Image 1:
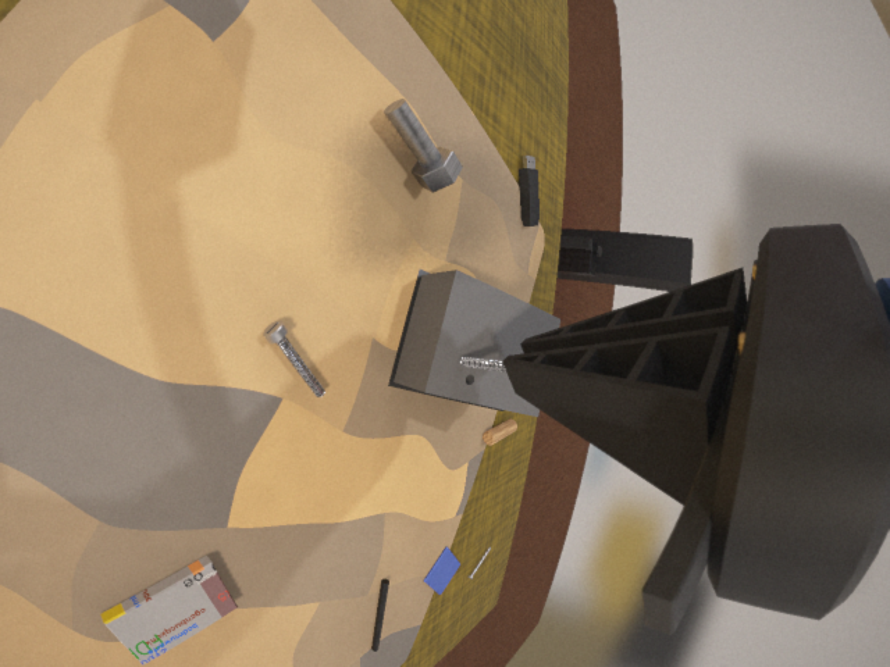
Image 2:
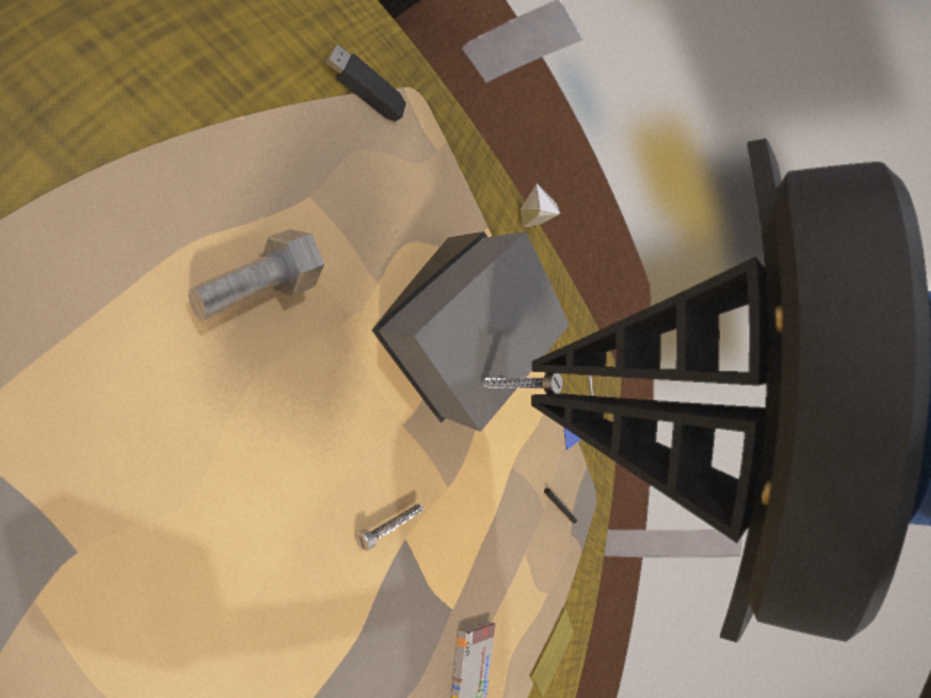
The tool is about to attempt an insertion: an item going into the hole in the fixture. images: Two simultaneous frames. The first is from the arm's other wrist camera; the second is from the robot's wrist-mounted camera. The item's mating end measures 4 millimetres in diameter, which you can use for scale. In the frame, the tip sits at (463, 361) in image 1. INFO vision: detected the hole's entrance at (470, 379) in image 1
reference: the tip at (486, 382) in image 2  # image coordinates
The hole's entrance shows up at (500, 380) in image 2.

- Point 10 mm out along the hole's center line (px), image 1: (485, 383)
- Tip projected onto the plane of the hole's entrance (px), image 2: (483, 382)
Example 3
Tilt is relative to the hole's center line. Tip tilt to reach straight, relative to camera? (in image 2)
3° away from the camera.
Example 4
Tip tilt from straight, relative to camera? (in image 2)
3° toward the camera.
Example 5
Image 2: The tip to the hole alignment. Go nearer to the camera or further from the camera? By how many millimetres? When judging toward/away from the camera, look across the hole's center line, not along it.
9.2 mm further
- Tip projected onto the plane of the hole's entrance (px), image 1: (460, 361)
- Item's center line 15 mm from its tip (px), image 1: (492, 365)
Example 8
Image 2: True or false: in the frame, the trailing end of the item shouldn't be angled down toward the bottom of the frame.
False
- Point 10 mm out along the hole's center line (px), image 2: (518, 385)
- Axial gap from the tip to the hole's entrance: 2.0 mm
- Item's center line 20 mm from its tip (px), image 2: (527, 383)
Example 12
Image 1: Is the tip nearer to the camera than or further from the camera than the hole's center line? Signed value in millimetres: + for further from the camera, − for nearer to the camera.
-6.7
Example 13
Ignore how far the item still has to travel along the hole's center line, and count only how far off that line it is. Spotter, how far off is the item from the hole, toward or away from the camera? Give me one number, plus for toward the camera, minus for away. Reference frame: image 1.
+6.7 mm
